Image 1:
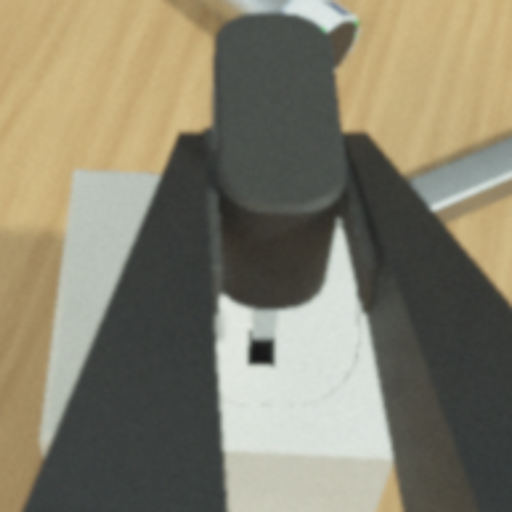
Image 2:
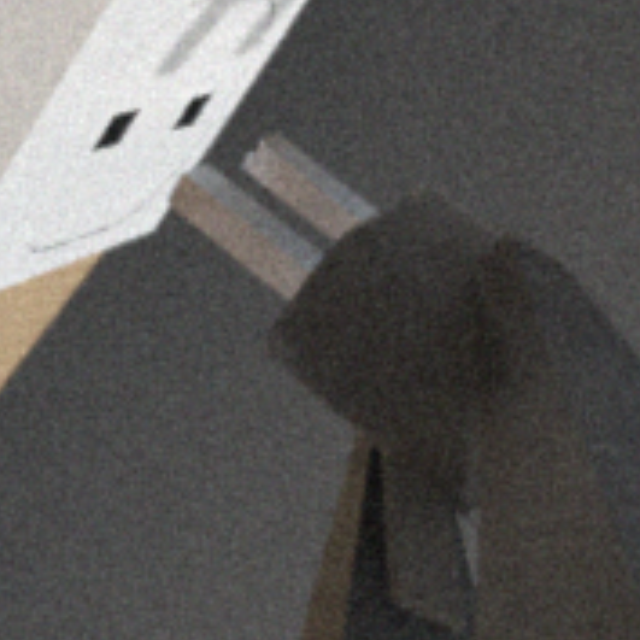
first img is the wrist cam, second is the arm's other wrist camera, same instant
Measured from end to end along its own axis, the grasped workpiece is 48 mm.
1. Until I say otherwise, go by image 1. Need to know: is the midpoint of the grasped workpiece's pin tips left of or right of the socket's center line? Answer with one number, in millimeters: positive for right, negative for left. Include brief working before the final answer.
Tip at [259, 269], socket at [262, 294]
Gap along the axis ≈ 9.6 mm
Pushed straight in, it lands at [256, 296]
Its miss has a component of 5.2 px left
Scale that way ≈ 5.36 px/mm
Offset = 5.2 / 5.36 = 1.0 mm
Answer: -1.0
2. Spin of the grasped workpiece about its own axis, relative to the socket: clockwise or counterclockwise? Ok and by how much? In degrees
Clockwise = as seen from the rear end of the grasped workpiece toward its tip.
3° counterclockwise
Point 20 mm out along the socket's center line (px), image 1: [268, 236]
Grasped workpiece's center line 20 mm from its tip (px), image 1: [266, 207]
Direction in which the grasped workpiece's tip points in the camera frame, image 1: [0.00, 0.61, 0.79]
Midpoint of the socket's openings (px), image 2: [156, 120]
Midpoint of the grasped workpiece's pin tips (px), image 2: [223, 163]
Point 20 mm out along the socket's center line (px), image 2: [289, 225]
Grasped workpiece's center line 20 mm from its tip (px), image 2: [358, 270]
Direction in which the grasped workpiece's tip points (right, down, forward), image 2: [-0.77, -0.62, 0.13]
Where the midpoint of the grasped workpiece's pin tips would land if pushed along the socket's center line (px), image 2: [160, 113]
